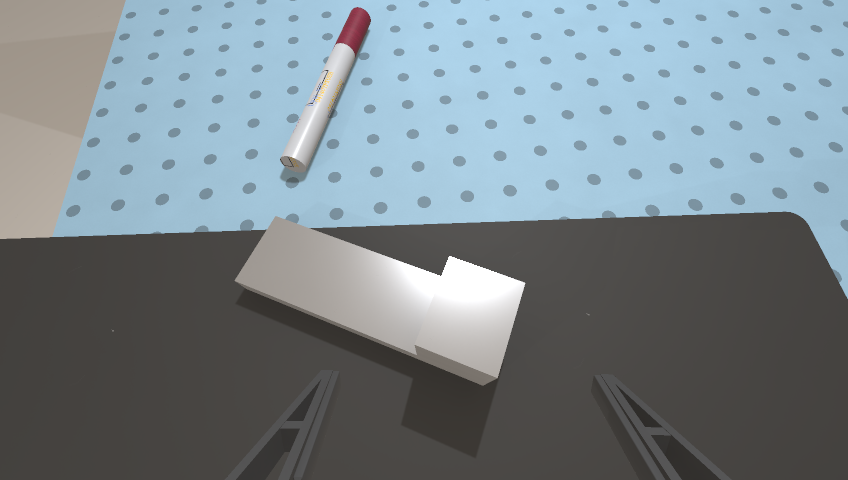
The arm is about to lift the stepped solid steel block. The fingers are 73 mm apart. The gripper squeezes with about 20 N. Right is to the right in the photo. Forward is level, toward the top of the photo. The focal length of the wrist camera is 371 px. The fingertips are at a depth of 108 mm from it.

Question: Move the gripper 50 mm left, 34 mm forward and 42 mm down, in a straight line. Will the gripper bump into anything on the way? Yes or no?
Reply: Yes

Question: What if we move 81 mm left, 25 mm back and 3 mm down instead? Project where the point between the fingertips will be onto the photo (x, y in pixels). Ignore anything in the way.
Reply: (170, 479)

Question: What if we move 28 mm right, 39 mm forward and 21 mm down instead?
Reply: (528, 277)
